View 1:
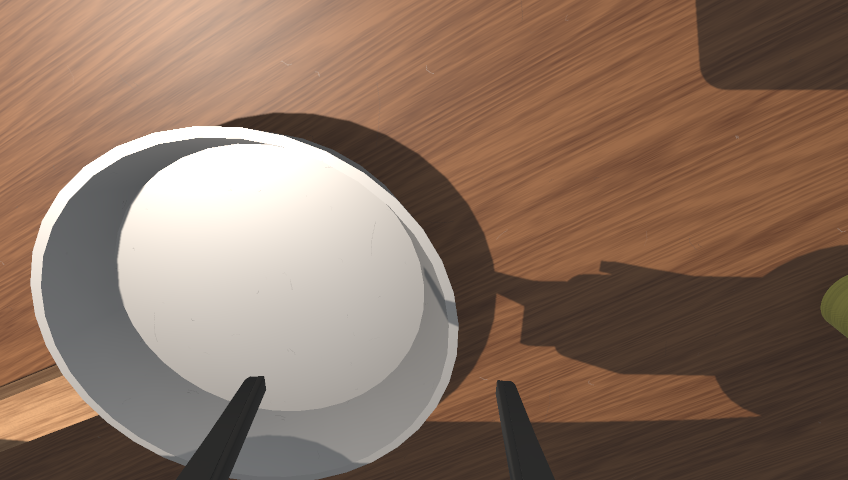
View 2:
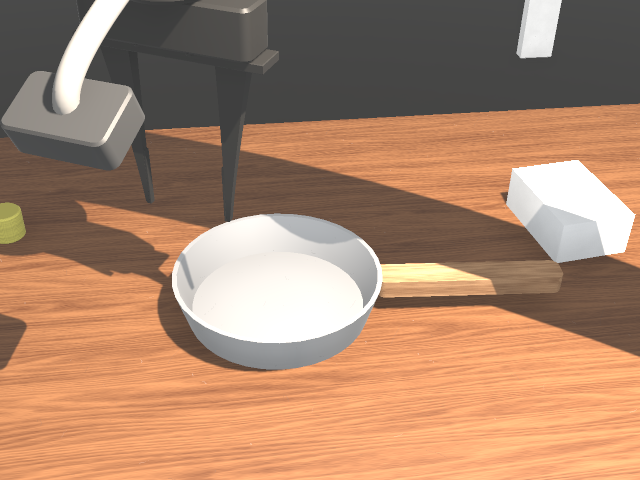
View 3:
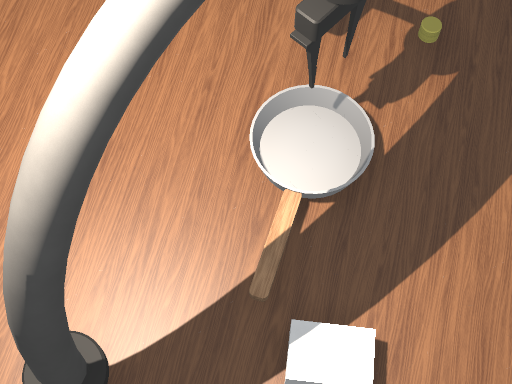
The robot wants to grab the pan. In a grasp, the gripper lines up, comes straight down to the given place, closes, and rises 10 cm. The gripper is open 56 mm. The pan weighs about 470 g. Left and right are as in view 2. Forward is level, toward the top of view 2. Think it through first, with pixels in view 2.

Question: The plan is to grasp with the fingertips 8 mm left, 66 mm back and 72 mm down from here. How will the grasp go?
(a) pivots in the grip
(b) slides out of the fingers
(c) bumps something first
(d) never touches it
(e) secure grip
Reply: Open fingertips: (137, 344) and (210, 366)
Their height above the table: 16 mm
Way in: clear.
Between the pads: nothing. They close 14 mm to the side of it.
Answer: d
